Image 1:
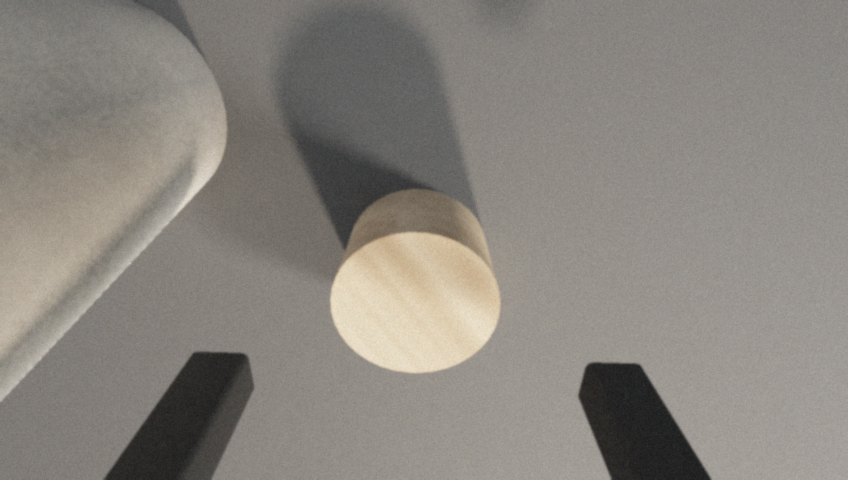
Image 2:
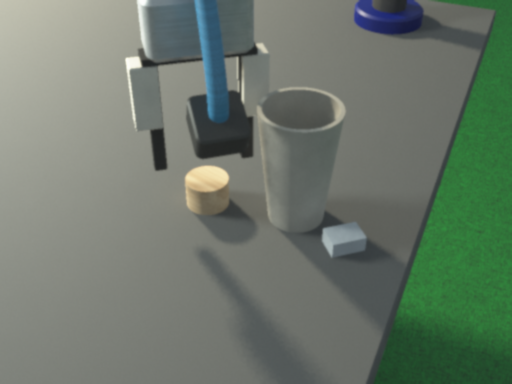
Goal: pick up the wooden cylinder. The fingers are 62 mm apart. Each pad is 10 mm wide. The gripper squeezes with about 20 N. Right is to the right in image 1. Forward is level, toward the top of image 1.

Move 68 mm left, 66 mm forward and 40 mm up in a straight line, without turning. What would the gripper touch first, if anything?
The cup
